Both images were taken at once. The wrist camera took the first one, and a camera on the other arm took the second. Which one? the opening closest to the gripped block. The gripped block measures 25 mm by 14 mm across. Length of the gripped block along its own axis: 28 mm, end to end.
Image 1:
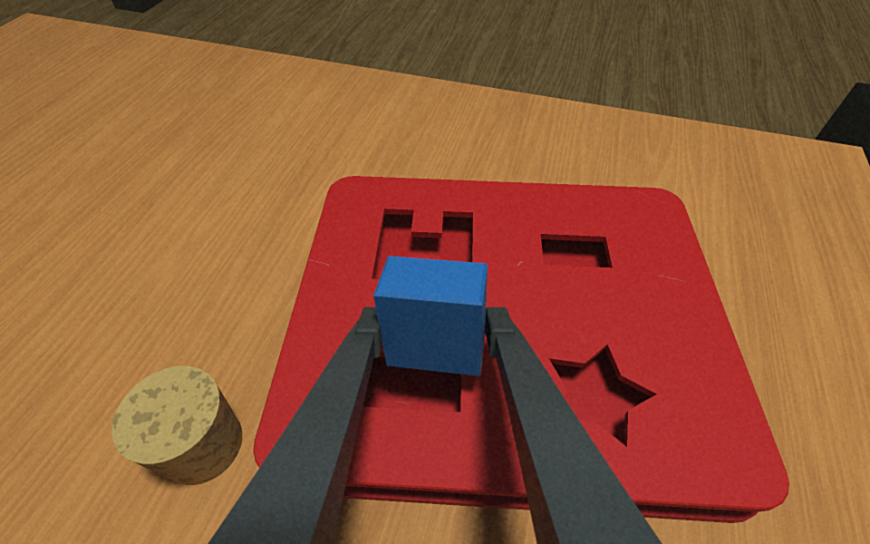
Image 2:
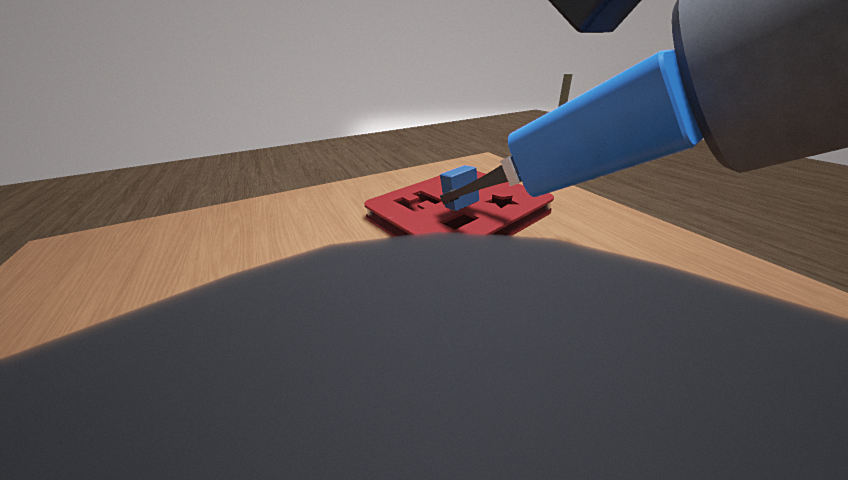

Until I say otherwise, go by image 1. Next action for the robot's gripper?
Tilt the gripped block's rear end 2° to the right and 9° toward the viewer, pivoting on its lower end. Roll it 6° anticlockwise, as seen from its rear end. Shift the gripped block 7.3 mm to the left and 3.6 mm toward the viewer. Then guide it straight in.
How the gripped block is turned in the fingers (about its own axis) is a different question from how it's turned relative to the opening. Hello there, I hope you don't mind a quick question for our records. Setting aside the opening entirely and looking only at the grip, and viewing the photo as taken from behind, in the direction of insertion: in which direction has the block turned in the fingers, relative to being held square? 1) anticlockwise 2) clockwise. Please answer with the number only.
2
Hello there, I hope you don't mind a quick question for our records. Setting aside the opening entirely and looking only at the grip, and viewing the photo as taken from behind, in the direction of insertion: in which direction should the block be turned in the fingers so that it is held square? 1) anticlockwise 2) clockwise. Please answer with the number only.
1
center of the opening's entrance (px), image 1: (412, 380)
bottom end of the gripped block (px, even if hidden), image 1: (437, 351)
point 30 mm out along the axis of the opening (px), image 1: (407, 323)
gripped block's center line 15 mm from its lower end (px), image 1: (434, 314)
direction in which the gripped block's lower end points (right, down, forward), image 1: [0.05, 0.73, 0.68]
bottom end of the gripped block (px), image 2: (462, 204)
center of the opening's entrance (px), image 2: (459, 220)
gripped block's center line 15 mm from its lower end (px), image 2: (460, 186)
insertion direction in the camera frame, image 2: [0.04, 0.85, 0.52]
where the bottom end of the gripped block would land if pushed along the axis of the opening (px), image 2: (462, 215)
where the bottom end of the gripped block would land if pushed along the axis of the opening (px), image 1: (437, 368)
